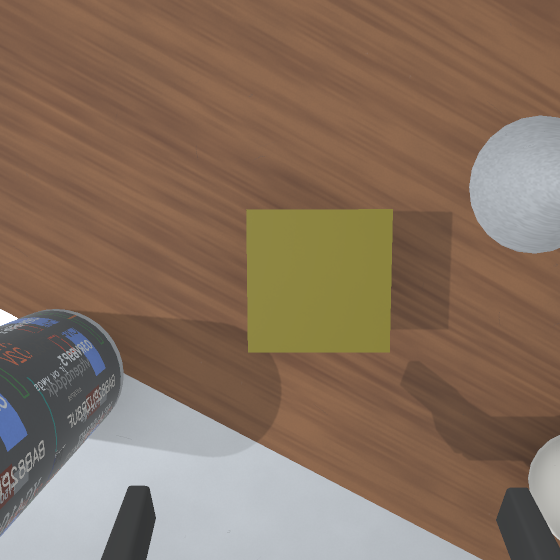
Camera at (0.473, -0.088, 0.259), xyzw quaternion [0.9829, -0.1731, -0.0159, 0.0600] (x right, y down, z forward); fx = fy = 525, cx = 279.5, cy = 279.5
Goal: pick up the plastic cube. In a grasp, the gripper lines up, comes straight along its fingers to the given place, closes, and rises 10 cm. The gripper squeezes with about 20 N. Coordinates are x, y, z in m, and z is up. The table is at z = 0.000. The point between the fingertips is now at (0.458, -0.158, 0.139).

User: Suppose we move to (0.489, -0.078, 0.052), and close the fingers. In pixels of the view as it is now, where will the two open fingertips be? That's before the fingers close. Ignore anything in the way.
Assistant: (207, 175) and (426, 175)

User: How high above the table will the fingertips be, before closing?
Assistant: 0.052 m

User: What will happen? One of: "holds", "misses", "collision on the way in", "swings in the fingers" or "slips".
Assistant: misses

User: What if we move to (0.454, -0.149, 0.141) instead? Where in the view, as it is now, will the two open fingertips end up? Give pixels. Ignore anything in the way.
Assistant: (120, 482) and (477, 483)

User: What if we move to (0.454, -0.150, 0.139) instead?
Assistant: (124, 481) and (473, 483)

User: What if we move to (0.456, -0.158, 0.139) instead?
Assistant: (143, 506) and (491, 508)
